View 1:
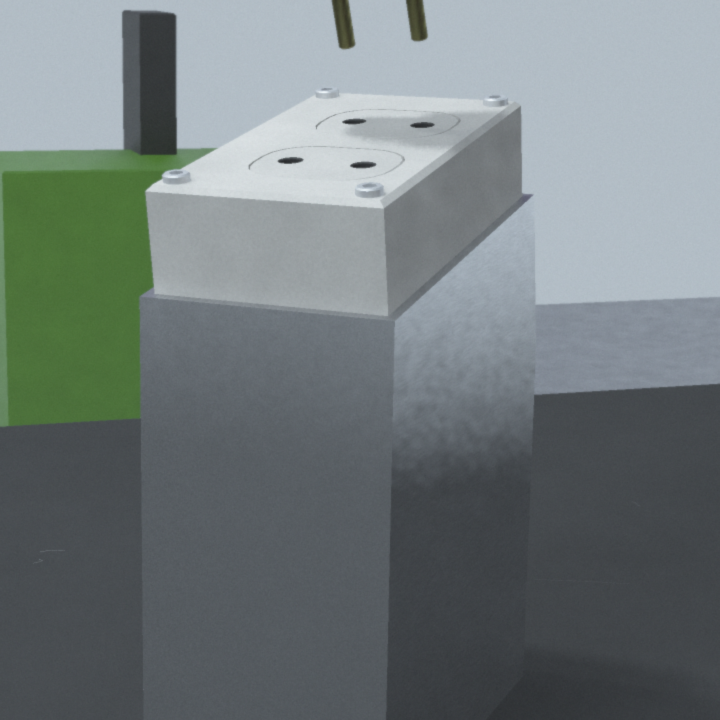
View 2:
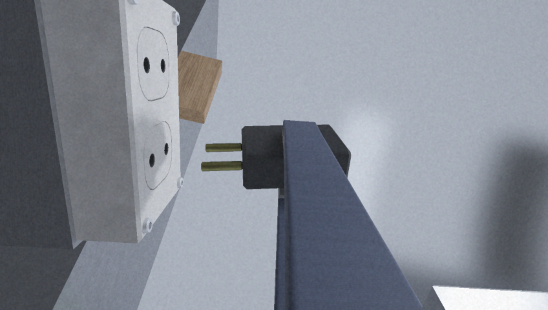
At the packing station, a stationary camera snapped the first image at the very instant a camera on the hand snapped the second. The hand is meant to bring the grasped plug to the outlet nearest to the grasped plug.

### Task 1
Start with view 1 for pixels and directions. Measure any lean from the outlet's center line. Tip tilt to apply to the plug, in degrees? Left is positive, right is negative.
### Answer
+6°

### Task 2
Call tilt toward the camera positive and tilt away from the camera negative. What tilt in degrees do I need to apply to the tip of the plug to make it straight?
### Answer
+2°

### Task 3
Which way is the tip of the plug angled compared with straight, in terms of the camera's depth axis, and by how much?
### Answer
Away from the camera, 2°
